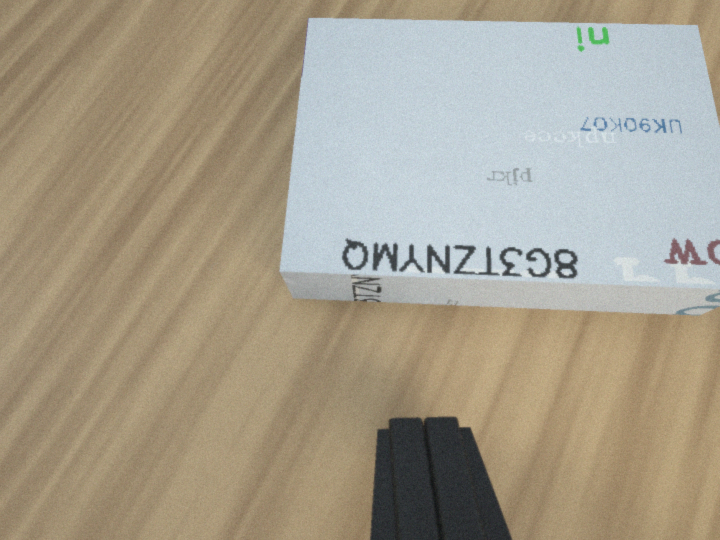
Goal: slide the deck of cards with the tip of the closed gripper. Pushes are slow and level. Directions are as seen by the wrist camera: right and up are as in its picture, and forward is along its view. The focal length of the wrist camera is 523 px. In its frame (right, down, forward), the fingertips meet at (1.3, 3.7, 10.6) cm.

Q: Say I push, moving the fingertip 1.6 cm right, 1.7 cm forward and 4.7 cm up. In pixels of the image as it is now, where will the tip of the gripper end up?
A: (482, 227)

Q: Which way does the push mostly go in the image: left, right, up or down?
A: up

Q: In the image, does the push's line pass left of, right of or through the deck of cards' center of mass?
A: Through it

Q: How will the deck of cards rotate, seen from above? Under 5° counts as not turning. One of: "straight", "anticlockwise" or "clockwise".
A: straight

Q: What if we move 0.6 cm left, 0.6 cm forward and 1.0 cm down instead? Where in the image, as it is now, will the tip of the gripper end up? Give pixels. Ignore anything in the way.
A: (391, 487)

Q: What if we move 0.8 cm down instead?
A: (422, 493)
